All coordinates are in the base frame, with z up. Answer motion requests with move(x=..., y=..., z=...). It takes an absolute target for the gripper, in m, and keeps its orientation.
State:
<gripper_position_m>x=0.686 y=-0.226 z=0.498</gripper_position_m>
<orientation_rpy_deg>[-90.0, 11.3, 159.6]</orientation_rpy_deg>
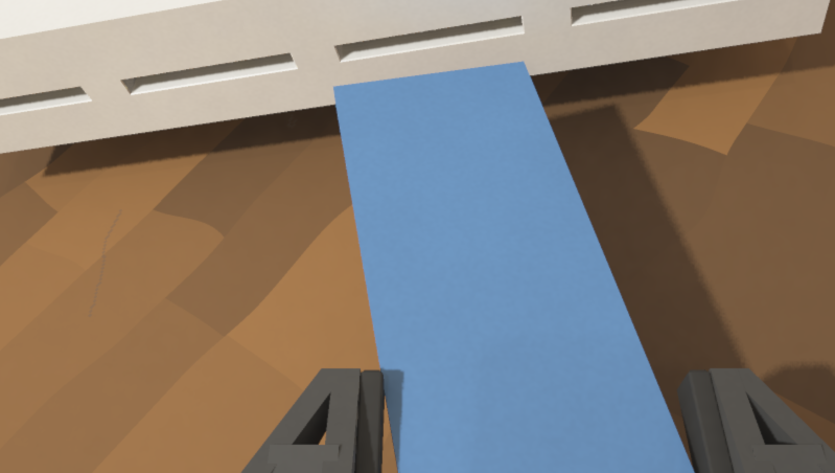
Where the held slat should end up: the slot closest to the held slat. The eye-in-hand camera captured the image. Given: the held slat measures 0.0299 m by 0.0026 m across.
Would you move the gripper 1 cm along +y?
move(x=0.686, y=-0.216, z=0.498)
